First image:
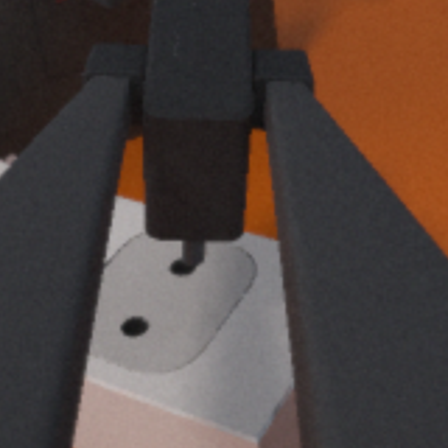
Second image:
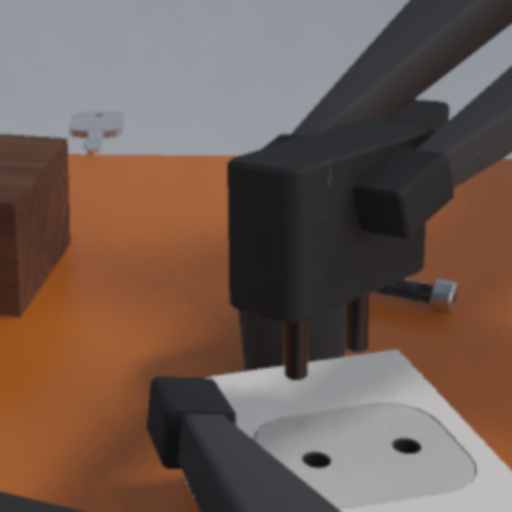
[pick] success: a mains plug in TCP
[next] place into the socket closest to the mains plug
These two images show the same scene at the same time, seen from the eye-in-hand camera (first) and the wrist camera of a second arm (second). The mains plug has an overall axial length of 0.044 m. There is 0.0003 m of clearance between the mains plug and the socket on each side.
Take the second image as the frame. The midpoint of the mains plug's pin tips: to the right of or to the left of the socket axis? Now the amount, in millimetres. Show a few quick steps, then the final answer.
Tip at [327, 363], socket at [361, 452]
Gap along the axis ≈ 17.7 mm
Pushed straight in, it lands at [320, 435]
Its miss has a component of 43.3 px to the left
Scale that way ≈ 5.16 px/mm
Offset = 43.3 / 5.16 = 8.4 mm
Answer: Left, 8.4 mm
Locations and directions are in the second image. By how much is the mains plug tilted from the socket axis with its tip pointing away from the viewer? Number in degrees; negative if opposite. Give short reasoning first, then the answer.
If it were straight, the mains plug would be seen about 59° from end-on
It's seen about 68° from end-on
Its tail end leans 68 - 59 = 9° away from the viewer, so its tip points toward the viewer
Answer: -9
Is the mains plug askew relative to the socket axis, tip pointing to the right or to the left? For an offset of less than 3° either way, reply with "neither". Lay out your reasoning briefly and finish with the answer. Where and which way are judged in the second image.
Tip at [327, 363]
30 mm back along its center line: [329, 217]
If it were straight, that would be at [340, 226]
The difference has a component of 12.6 px to the left
At about 5.55 px/mm, that's 12.6 / 5.55 = 2.3 mm
Its tail end leans asin(2.3 / 30) = 4° that way, so its tip points to the right
Answer: Right
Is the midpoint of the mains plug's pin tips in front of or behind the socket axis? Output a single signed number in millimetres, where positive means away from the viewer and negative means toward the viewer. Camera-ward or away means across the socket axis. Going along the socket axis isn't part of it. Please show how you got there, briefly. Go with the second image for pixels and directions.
The second image: tip at [327, 363], socket at [361, 452]
The first image: tip at [194, 223], socket at [159, 296]
Let g be the gap along the axis, d the offset away from the second image's camera, and s the offset to the right in the second image
s ≈ -8.4 mm
In the second image it looks 16.8 mm out along the axis: 0.82 g + 0.58 d + 0.01 s = 16.8
In the first image it looks 12.4 mm out along the axis: 0.73 g - 0.63 d - 0.27 s = 12.4
Solving: g = 17.6 mm, d = 4.3 mm
Answer: +4.3
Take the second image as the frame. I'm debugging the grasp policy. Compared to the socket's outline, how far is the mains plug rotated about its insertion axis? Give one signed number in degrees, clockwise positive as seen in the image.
-29°
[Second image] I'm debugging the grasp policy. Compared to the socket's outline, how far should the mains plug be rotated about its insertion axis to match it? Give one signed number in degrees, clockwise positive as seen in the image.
29°
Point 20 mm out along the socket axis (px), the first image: [144, 222]
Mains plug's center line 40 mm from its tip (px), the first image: [199, 57]
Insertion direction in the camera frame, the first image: [0.12, 0.86, 0.49]
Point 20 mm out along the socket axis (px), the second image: [371, 368]
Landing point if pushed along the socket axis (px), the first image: [205, 288]
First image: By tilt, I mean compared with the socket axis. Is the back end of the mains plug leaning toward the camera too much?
Yes
